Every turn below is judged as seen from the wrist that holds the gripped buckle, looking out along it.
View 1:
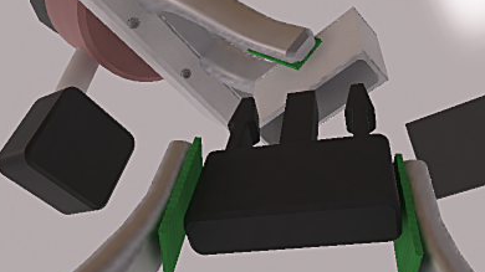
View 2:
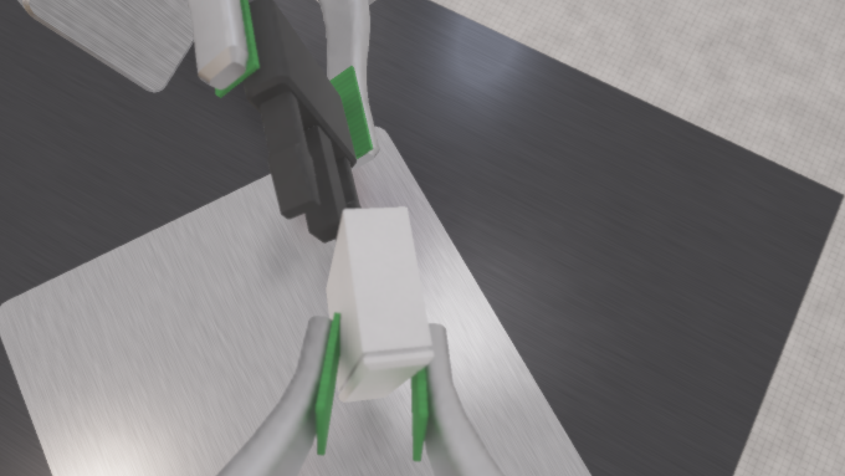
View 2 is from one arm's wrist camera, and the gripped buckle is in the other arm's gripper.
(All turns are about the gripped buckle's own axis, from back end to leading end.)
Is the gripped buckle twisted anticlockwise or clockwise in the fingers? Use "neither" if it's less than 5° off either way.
anticlockwise
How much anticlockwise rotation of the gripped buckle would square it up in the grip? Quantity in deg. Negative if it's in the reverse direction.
-13
